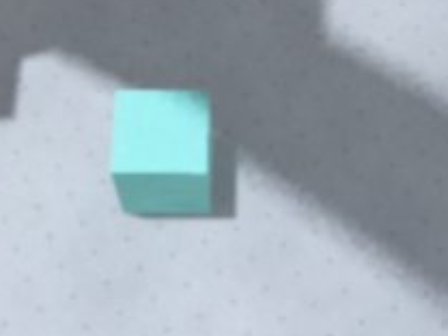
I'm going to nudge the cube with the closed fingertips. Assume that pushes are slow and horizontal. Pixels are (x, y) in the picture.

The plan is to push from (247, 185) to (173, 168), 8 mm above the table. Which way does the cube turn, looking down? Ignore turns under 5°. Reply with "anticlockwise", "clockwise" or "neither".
neither
